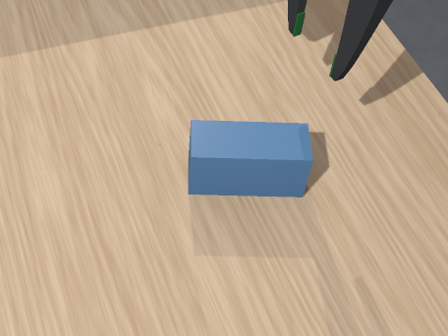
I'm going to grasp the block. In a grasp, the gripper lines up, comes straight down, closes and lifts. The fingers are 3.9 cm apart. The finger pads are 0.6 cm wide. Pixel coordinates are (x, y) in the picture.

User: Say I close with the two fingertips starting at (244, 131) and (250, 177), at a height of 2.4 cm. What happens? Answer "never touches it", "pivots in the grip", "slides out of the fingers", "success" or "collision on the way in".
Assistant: success
